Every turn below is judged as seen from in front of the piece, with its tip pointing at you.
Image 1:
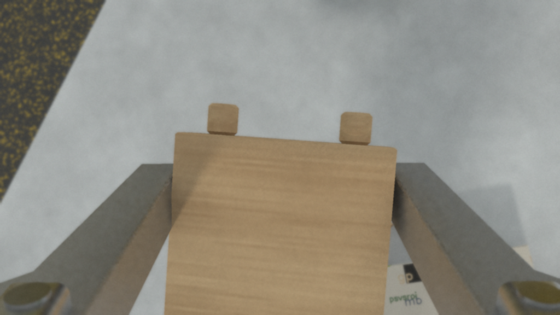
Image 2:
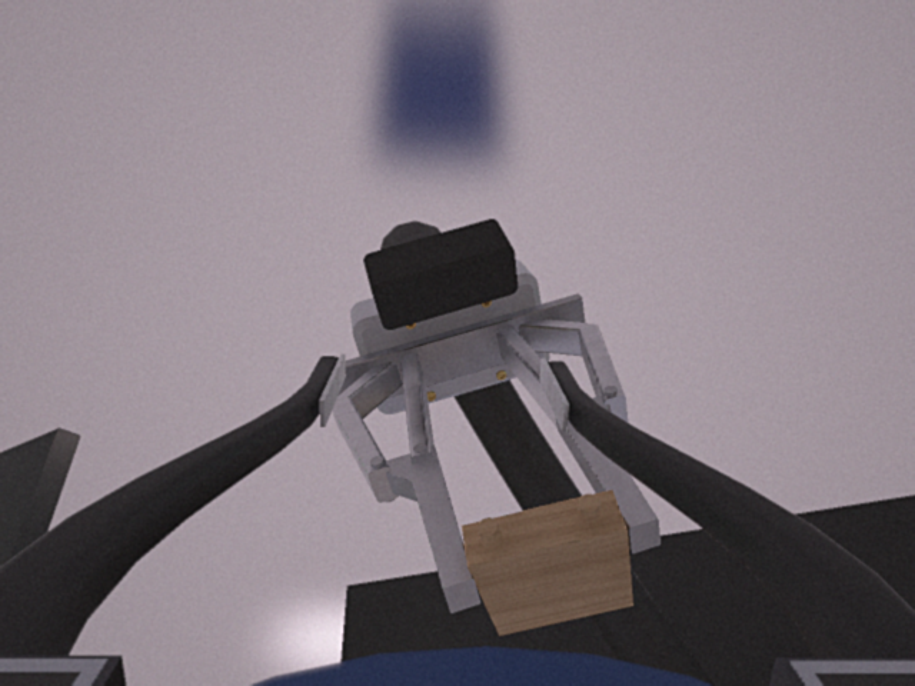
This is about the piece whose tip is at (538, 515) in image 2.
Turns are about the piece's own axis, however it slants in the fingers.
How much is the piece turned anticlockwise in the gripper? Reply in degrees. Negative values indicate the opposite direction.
-7
